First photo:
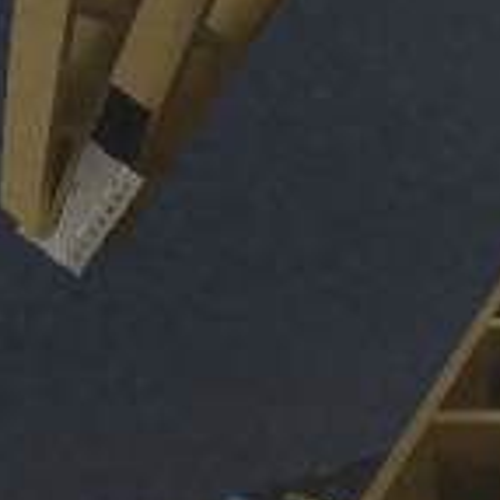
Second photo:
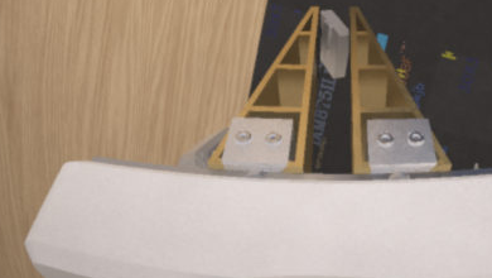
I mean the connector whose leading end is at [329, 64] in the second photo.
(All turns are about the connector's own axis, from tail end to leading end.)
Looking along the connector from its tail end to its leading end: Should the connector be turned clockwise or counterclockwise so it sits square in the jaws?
Clockwise
